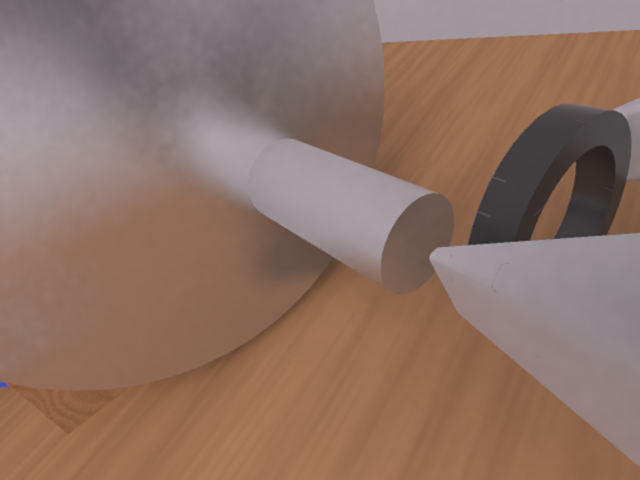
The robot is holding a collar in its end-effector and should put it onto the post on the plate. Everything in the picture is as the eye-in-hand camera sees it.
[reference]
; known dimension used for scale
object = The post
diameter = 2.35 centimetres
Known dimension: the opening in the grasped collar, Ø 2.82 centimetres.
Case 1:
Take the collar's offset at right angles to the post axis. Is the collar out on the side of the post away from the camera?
No

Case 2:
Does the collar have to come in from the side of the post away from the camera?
No

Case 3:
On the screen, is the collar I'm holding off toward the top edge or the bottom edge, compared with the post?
top

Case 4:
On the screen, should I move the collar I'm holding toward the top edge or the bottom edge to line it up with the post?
bottom
